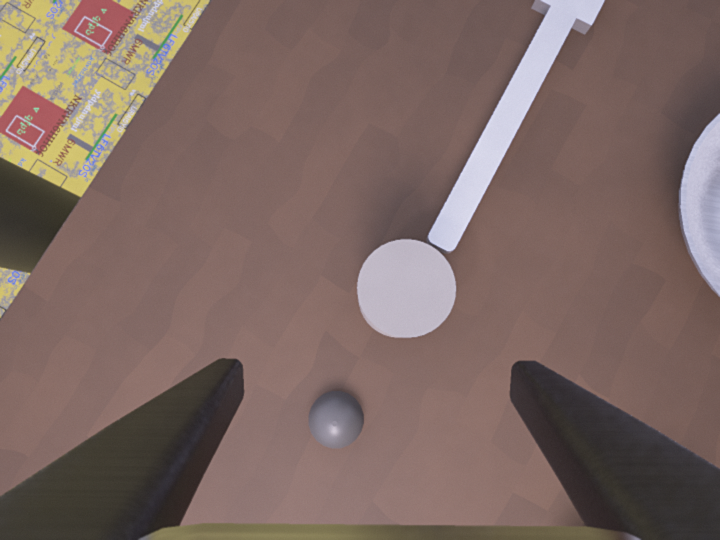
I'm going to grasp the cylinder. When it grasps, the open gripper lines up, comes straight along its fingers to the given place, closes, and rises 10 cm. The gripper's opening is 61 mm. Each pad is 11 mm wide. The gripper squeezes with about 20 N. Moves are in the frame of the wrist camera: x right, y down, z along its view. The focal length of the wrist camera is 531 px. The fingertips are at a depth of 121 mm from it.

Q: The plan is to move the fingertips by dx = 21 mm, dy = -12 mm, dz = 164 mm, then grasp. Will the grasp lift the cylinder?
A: Yes
